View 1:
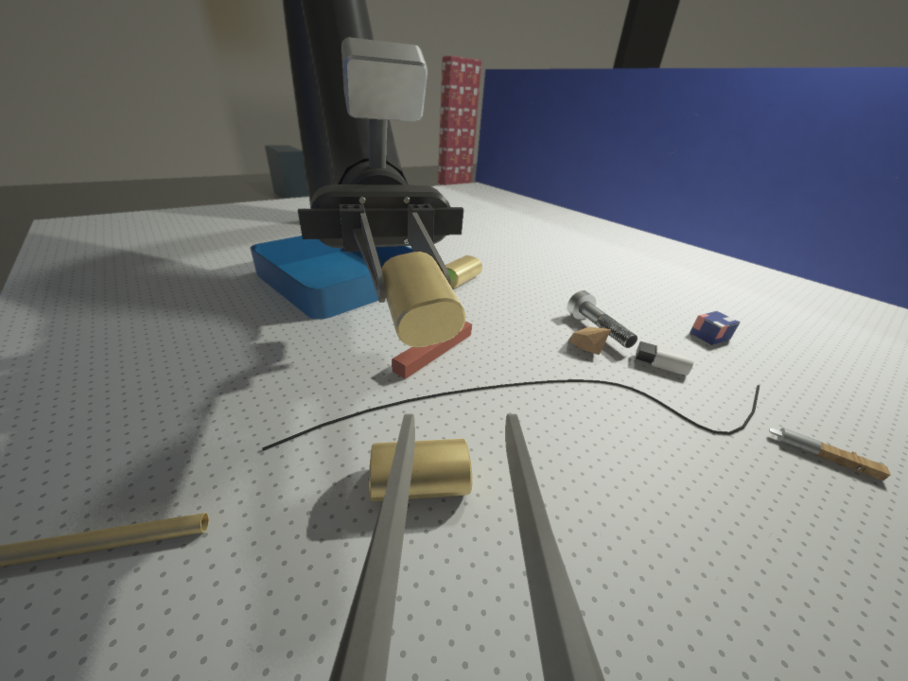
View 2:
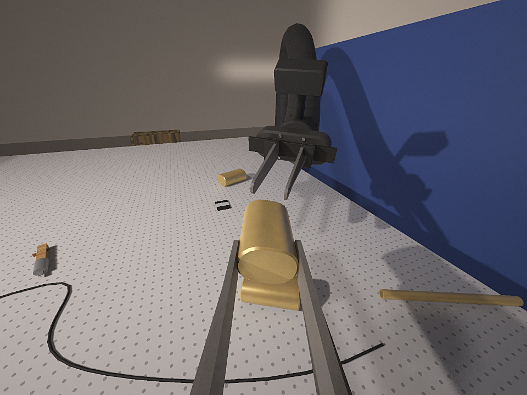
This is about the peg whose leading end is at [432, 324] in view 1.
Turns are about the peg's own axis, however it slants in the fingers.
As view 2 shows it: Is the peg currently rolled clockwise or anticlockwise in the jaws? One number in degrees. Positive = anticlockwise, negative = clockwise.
-10

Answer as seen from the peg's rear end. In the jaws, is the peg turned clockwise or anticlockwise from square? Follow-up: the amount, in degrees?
Clockwise, 10°
